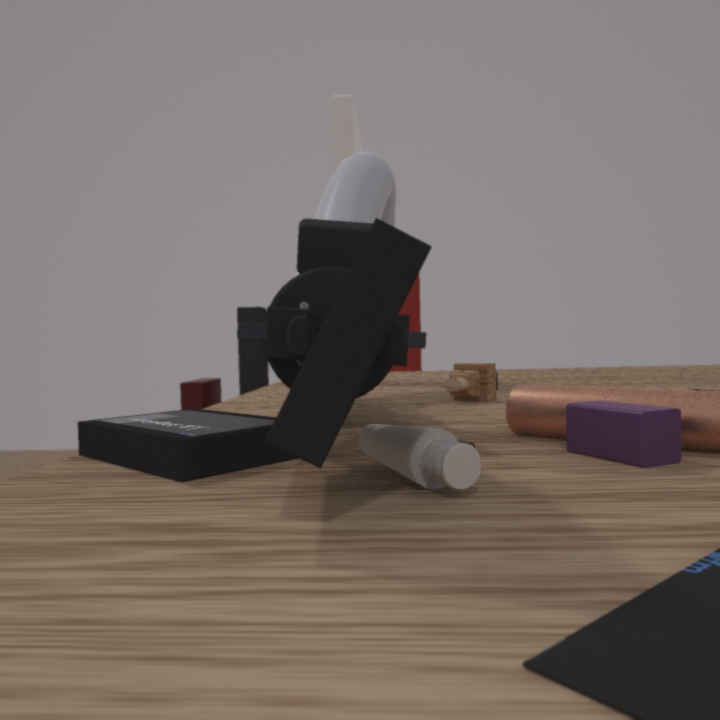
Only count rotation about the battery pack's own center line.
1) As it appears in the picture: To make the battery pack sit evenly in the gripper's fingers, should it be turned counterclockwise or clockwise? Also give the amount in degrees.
Counterclockwise, 24 degrees
